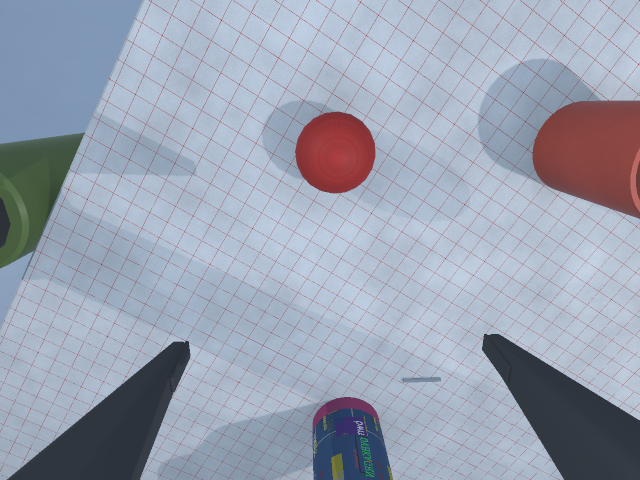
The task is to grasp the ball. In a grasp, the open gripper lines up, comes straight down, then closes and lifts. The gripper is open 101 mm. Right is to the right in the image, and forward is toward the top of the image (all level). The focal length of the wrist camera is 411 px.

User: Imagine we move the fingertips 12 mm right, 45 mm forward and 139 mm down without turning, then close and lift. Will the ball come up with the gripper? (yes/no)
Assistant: no

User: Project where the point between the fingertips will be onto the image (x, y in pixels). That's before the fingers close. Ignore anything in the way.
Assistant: (341, 159)

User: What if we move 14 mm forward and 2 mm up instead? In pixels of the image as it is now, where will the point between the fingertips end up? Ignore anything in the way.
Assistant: (339, 313)
